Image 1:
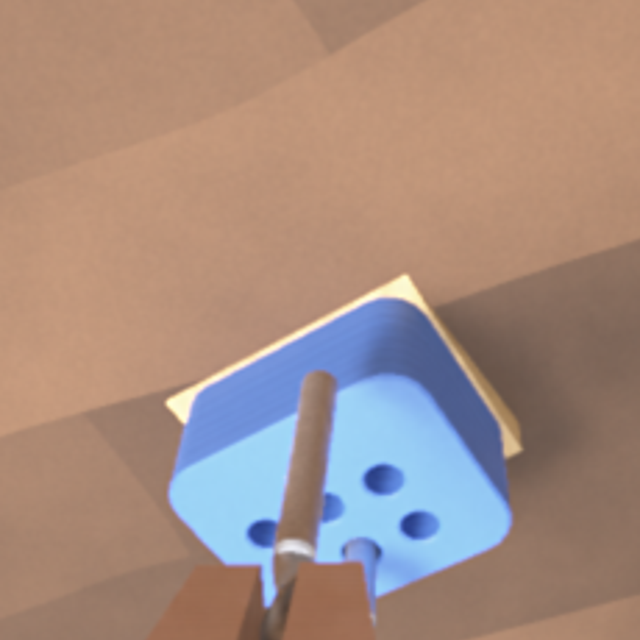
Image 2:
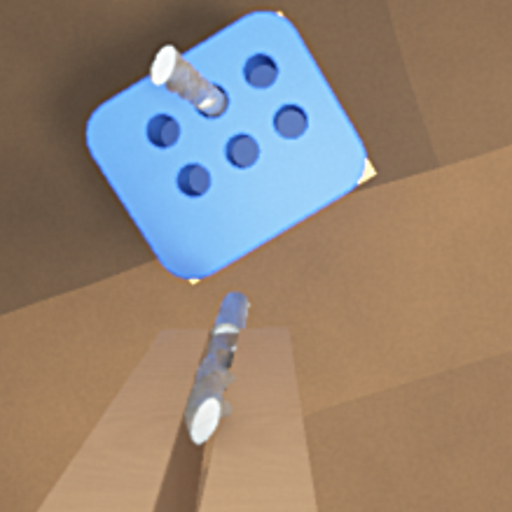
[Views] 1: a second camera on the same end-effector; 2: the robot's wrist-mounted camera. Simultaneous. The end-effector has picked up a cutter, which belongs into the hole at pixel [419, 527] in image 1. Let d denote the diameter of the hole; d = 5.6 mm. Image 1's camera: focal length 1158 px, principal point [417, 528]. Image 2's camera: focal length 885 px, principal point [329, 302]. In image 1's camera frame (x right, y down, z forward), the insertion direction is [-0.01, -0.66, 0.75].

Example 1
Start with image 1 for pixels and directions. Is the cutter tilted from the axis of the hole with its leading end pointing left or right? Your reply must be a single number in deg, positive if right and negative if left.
2

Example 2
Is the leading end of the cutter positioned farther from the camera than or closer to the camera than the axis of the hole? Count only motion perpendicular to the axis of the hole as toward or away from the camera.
closer
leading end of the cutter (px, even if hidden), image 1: [320, 383]
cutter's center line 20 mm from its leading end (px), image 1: [304, 489]
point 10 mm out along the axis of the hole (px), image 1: [420, 576]
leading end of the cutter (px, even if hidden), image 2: [235, 304]
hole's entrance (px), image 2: [162, 130]
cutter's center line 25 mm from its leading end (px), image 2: [228, 332]
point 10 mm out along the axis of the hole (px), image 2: [152, 128]
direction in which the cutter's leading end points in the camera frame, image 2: [-0.07, -0.15, 0.99]
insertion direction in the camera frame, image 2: [-0.03, -0.15, 0.99]
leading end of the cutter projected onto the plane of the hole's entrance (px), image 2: [238, 298]
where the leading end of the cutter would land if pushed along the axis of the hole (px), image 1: [323, 353]

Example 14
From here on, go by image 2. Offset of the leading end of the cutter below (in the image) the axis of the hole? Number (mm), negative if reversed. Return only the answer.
28.7

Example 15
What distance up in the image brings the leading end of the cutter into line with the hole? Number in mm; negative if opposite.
28.7
